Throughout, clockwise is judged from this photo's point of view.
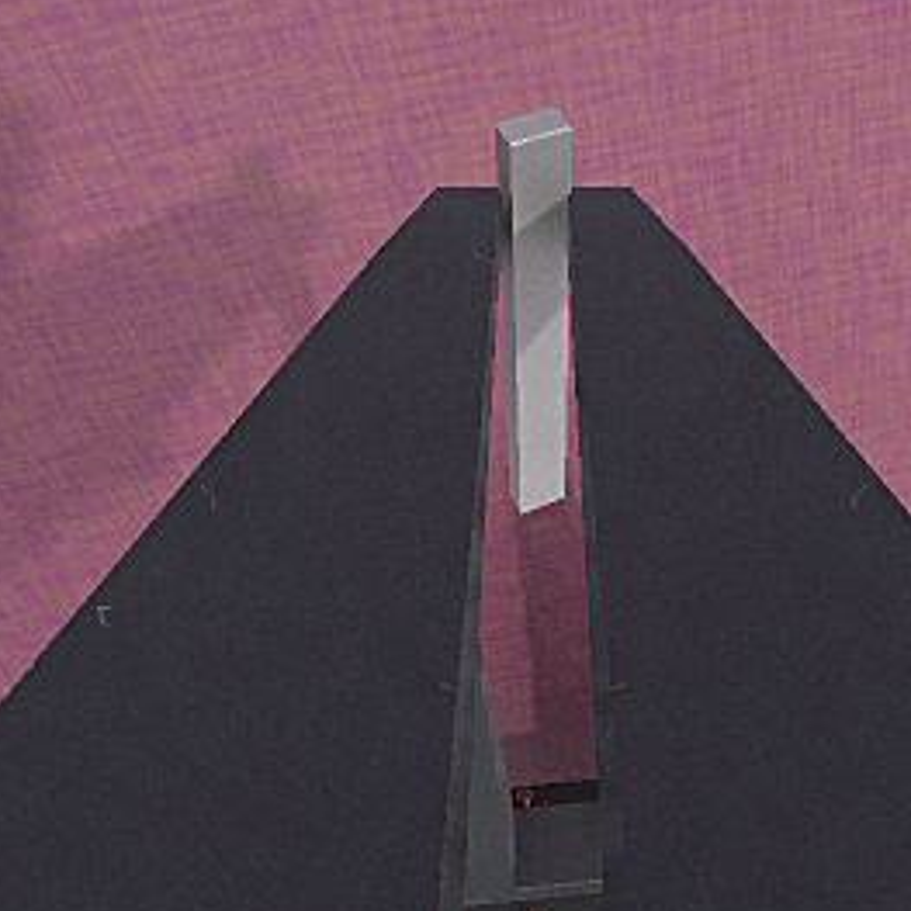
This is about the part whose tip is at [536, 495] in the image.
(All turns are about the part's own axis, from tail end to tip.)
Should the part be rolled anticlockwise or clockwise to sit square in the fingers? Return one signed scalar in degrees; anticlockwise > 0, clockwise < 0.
-24
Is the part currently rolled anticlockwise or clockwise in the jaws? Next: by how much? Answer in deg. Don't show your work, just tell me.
Anticlockwise, 24°
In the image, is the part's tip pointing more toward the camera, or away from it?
Away
